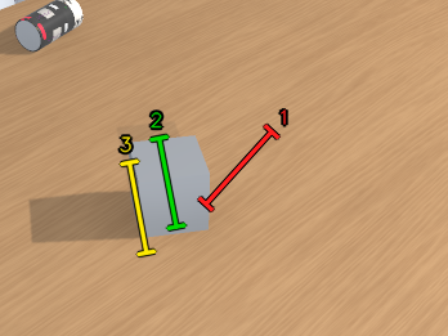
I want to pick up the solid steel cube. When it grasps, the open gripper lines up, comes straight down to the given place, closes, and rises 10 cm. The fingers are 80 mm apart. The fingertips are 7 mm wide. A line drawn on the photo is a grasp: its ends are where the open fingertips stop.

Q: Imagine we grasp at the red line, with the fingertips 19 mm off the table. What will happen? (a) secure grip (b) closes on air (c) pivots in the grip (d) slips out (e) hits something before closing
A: e
